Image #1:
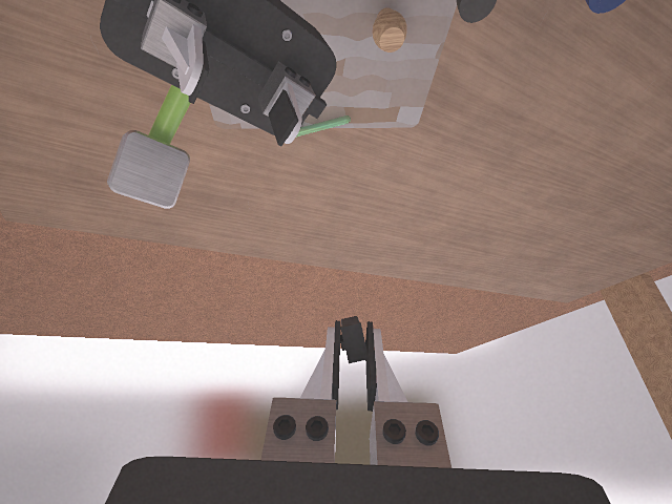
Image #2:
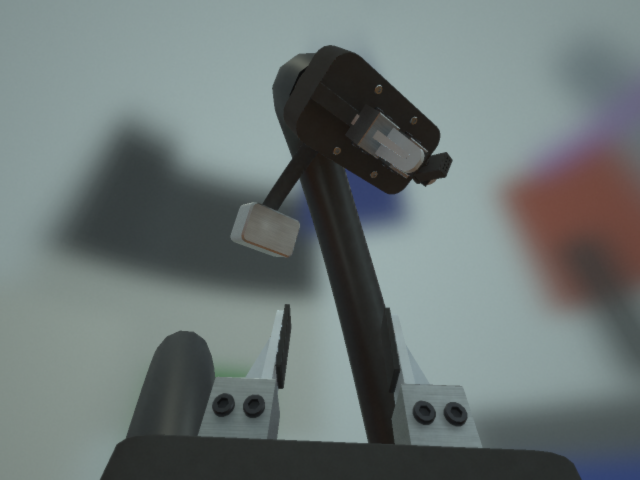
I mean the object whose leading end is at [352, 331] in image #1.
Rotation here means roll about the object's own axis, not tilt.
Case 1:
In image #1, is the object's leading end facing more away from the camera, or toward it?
Away

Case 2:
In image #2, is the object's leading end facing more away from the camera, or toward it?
Toward

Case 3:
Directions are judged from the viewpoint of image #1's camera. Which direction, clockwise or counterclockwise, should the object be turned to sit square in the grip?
Clockwise
